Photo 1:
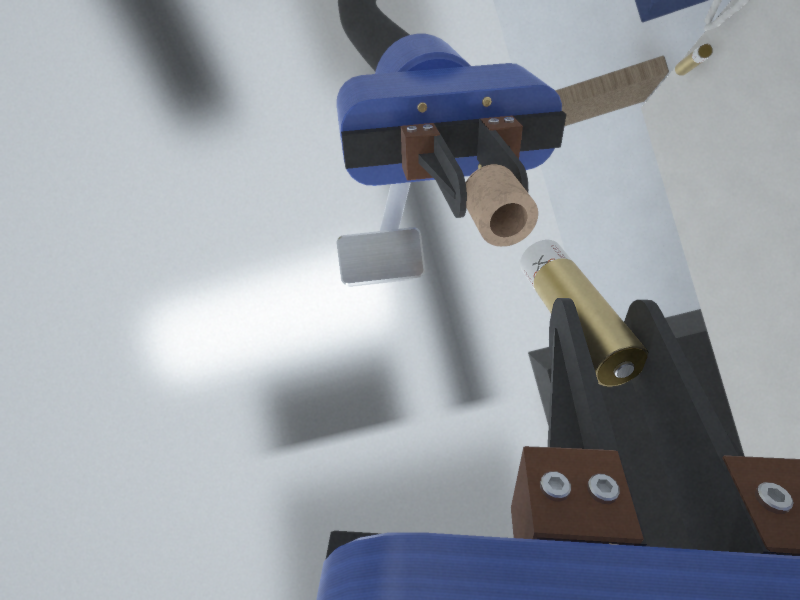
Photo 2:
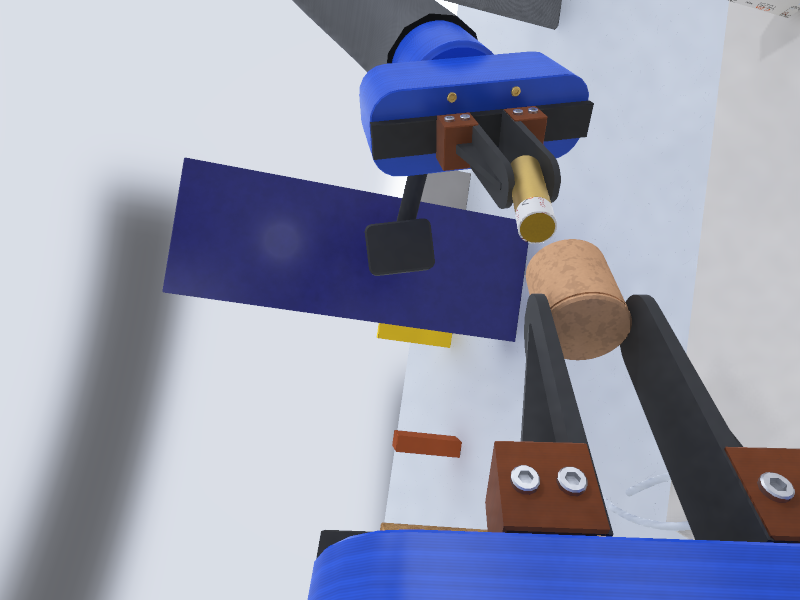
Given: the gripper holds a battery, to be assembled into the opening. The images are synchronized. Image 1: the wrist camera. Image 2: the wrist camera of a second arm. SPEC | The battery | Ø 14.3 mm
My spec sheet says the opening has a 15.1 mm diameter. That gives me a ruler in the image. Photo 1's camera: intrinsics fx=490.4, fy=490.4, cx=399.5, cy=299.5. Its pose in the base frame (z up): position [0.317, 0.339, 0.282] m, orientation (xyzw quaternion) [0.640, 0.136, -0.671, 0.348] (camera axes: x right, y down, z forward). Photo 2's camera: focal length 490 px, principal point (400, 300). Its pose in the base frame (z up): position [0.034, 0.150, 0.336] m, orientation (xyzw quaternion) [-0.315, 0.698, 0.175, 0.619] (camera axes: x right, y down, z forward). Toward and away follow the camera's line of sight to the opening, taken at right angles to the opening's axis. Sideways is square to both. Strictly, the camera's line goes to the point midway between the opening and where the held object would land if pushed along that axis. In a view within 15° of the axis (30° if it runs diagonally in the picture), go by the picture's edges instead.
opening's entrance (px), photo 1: (508, 220)
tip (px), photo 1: (540, 257)
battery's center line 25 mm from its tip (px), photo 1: (575, 305)
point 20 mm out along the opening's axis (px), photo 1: (526, 247)
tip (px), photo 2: (537, 228)
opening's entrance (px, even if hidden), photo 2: (565, 271)
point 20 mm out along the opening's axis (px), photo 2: (553, 236)
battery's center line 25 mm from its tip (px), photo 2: (530, 196)
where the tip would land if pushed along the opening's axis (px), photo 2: (555, 287)
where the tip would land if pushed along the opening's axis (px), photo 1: (505, 206)
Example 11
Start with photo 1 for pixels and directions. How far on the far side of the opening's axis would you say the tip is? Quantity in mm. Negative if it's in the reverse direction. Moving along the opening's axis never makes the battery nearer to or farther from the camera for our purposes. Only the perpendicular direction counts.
-6
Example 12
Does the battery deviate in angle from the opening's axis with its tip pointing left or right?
left
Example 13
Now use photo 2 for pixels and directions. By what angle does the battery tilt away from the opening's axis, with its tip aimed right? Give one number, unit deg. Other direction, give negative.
-2
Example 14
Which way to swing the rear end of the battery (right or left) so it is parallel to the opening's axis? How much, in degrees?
2° left
